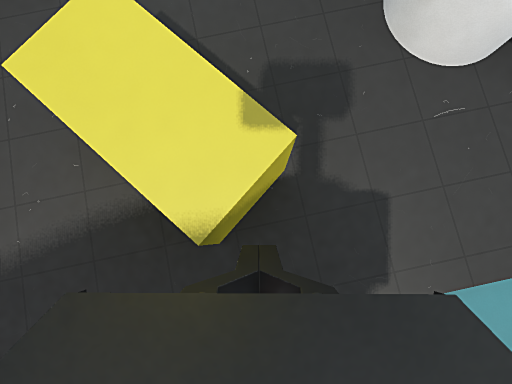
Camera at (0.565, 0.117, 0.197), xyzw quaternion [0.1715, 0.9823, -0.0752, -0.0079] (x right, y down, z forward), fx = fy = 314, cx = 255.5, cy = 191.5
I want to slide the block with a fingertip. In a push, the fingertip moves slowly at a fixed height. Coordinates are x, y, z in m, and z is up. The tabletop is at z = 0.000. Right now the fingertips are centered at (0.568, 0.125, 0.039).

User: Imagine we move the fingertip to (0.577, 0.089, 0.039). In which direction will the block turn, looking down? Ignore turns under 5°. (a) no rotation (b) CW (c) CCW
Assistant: a

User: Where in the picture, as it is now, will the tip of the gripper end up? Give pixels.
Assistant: (217, 195)

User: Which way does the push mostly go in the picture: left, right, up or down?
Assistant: up
